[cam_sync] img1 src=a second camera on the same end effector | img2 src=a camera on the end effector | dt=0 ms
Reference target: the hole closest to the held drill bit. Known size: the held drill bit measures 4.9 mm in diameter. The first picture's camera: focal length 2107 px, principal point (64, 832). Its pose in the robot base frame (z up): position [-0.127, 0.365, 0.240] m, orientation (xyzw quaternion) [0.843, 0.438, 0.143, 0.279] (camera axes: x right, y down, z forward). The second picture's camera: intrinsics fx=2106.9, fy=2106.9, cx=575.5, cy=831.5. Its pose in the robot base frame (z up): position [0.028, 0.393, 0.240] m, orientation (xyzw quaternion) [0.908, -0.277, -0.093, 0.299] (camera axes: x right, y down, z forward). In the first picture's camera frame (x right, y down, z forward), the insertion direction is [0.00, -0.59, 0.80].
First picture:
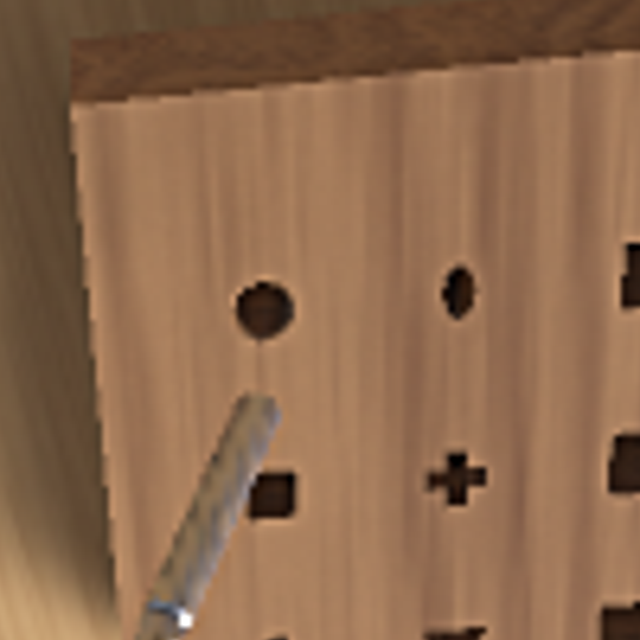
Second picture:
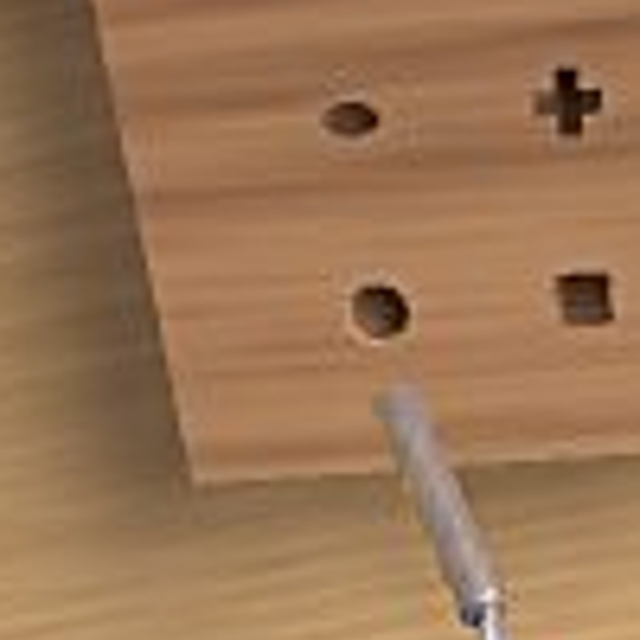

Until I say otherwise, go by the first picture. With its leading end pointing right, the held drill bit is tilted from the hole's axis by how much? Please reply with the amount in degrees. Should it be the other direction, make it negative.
25
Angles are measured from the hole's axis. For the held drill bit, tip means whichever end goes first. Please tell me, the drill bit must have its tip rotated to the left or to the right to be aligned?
To the left.
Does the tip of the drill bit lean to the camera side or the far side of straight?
It leans to the camera side, by 17°.
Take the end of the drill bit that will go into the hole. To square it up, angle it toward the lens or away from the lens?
Away from the lens
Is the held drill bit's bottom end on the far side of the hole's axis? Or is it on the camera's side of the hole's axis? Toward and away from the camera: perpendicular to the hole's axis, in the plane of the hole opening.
far side
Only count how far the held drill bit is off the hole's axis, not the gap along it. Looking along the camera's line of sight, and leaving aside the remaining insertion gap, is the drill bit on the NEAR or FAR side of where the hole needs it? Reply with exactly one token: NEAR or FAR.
FAR
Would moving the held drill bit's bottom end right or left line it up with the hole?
right
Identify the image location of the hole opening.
(262, 310)
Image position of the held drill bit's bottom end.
(260, 407)
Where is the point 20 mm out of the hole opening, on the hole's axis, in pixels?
(277, 389)
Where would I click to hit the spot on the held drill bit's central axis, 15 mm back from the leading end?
(213, 513)
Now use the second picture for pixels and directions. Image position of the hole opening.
(378, 314)
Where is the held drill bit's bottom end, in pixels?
(394, 397)
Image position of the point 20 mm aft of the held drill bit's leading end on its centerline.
(455, 542)
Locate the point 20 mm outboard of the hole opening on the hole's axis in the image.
(362, 393)
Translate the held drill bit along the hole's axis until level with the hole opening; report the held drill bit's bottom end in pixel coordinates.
(406, 327)
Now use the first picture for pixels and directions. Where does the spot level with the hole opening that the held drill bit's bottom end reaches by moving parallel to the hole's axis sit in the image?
(248, 336)
